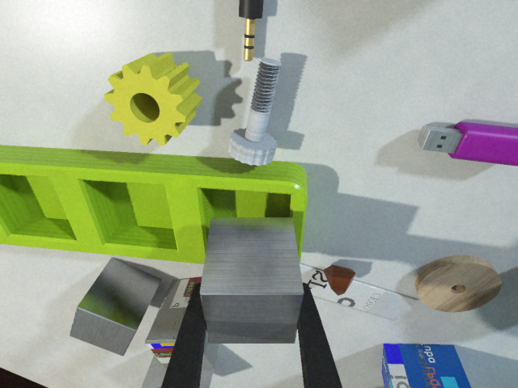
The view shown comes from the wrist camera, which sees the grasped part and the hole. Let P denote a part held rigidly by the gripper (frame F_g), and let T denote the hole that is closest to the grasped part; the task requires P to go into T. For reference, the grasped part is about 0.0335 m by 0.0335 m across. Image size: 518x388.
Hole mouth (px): (245, 228)
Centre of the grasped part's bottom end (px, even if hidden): (251, 244)
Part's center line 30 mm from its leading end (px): (251, 304)
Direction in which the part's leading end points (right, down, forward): [0.00, -0.62, 0.78]
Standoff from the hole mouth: 5.3 mm
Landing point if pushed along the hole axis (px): (253, 236)

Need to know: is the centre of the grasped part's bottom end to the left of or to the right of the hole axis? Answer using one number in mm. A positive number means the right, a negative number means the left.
+4.2

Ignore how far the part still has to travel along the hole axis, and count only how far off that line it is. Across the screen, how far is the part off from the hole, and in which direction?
4.2 mm to the right

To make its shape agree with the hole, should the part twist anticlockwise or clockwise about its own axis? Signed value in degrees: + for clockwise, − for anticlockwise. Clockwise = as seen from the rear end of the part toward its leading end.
-1

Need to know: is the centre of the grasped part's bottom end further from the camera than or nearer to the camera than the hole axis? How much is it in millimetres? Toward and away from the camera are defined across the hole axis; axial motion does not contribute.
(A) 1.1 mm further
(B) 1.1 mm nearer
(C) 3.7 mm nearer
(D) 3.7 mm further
D
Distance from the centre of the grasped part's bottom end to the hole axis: 5.6 mm
